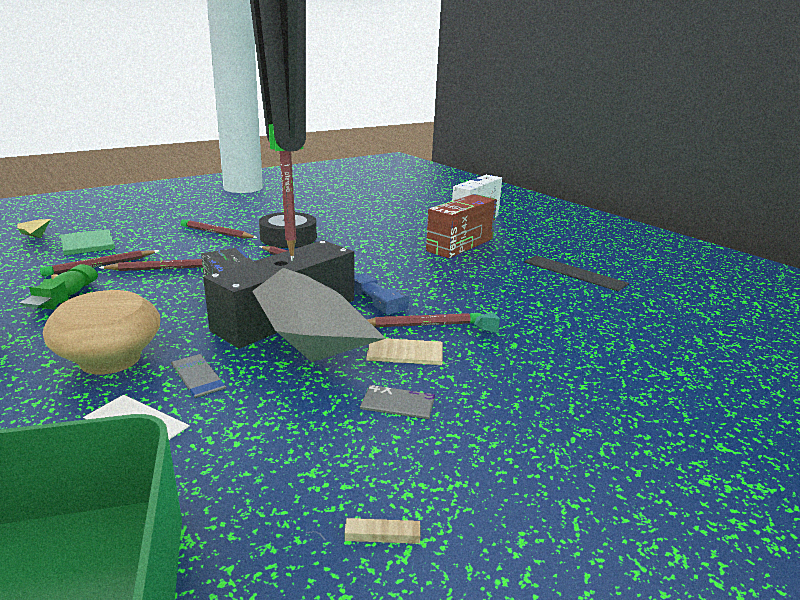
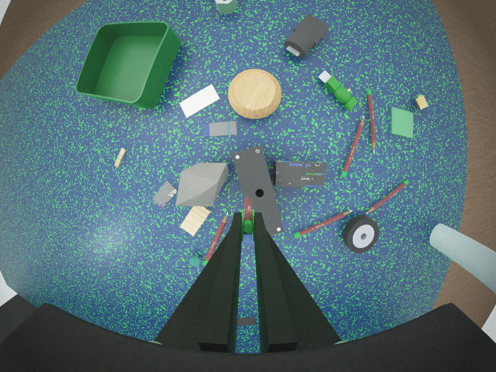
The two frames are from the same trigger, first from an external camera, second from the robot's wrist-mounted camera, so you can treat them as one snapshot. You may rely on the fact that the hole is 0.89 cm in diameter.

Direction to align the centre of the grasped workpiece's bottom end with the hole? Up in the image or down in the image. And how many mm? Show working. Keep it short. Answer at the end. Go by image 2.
Leading end at (248, 196), hole at (259, 193)
Gap along the axis ≈ 5.5 mm
Pushed straight in, it lands at (248, 195)
Its miss has a component of 2.6 px down in the image
Scale that way ≈ 0.9 px/mm
Offset = 2.6 / 0.9 = 2.9 mm
So: up, 2.9 mm
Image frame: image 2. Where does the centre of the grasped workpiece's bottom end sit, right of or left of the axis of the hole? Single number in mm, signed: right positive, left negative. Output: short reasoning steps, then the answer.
Leading end at (248, 196), hole at (259, 193)
Gap along the axis ≈ 5.5 mm
Pushed straight in, it lands at (248, 195)
Its miss has a component of 11.5 px left
Scale that way ≈ 0.92 px/mm
Offset = 11.5 / 0.92 = 12.5 mm
So: -12.5
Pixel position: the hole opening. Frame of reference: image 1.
(281, 263)
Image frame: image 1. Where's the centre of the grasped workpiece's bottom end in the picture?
(292, 260)
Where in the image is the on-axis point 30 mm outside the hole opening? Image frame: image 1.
(278, 220)
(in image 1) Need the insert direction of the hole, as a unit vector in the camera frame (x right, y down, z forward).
[-0.04, 0.90, 0.43]
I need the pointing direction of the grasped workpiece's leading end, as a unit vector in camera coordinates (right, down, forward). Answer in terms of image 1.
[-0.01, 0.92, 0.39]
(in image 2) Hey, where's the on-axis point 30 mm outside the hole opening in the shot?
(260, 199)
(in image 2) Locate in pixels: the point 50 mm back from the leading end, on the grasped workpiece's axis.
(248, 210)
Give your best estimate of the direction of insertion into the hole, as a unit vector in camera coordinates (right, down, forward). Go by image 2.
[0.05, -0.18, 0.98]
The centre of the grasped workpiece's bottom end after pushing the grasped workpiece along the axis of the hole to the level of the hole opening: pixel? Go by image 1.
(292, 268)
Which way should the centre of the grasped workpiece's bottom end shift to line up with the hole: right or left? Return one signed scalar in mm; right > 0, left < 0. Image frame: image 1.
-7.4
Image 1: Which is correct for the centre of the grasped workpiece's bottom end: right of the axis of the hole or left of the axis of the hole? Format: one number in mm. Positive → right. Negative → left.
7.4
